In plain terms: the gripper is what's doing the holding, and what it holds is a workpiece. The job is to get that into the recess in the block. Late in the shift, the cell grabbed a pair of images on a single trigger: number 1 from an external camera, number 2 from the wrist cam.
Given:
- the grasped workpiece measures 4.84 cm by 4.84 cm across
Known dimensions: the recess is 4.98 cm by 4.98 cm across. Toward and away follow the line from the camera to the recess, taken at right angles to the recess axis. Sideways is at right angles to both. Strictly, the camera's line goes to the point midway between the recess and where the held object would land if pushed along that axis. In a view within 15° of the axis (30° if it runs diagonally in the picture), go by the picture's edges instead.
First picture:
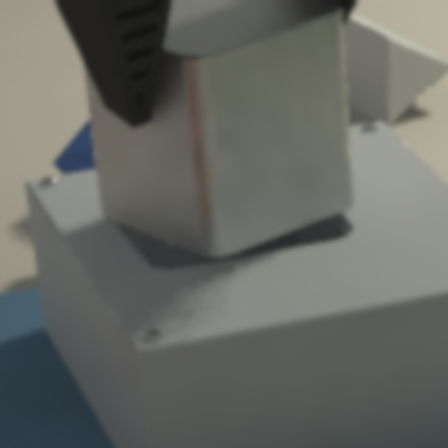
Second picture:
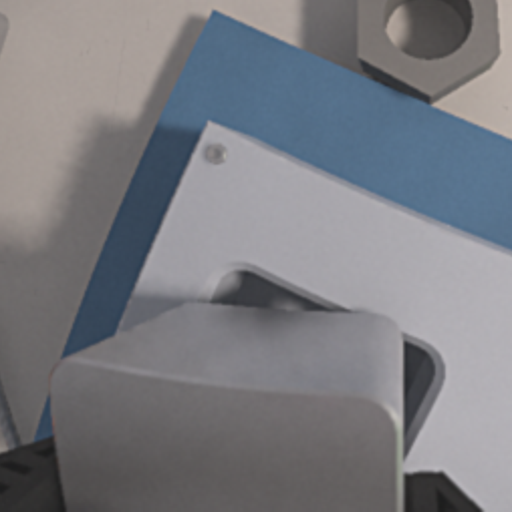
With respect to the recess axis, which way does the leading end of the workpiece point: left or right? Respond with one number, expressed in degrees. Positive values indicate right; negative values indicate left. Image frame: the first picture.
0
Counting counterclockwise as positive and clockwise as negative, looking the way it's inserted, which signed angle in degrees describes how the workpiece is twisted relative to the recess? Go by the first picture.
24°
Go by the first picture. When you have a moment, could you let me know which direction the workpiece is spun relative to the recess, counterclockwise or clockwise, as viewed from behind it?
Counterclockwise
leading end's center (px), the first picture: (227, 209)
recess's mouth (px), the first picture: (227, 217)
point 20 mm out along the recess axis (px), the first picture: (220, 140)
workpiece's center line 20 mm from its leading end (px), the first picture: (220, 131)
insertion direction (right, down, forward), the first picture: [0.05, 0.83, 0.56]
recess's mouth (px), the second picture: (288, 410)
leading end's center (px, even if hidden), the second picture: (285, 416)
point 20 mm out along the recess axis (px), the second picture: (268, 446)
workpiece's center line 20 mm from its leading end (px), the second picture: (264, 454)
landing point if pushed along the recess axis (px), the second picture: (287, 412)
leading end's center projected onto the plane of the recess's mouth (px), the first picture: (228, 218)
